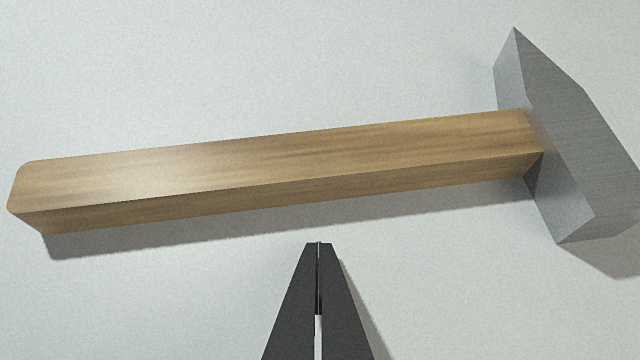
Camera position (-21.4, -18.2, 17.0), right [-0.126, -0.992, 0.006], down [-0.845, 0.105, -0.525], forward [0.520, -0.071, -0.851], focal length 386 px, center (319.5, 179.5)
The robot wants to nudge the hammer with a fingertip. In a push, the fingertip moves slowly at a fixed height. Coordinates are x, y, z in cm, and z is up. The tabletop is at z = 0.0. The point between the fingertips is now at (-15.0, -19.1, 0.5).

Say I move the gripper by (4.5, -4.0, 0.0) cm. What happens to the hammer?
It slides, and turns clockwise by about 10° (seen from above).

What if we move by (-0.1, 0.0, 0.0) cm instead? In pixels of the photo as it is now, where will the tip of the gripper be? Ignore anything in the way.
(319, 251)
